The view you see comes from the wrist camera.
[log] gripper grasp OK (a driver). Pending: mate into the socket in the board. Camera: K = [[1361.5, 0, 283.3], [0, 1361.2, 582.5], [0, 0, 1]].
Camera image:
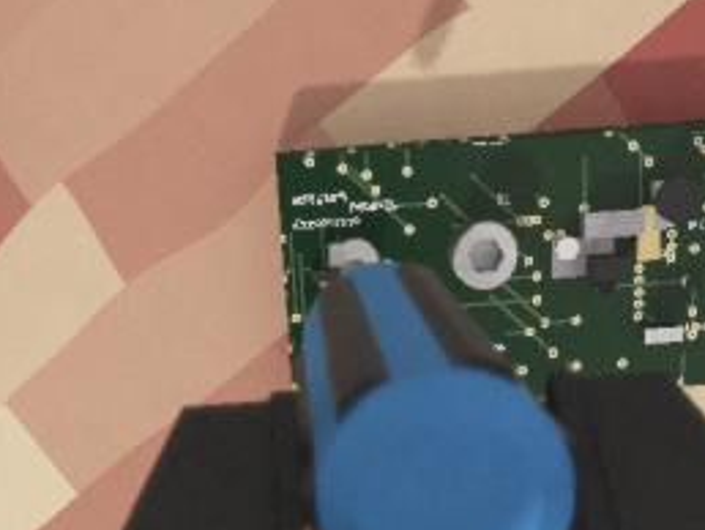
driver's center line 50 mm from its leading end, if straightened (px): (376, 323)

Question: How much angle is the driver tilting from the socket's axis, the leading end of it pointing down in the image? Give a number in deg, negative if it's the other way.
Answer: -0.1
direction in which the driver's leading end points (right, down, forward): [0.00, -0.35, 0.94]
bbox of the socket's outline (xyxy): [469, 239, 503, 272]

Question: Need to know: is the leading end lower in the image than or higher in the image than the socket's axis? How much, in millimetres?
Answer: lower, 2.1 mm
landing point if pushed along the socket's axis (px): (352, 269)
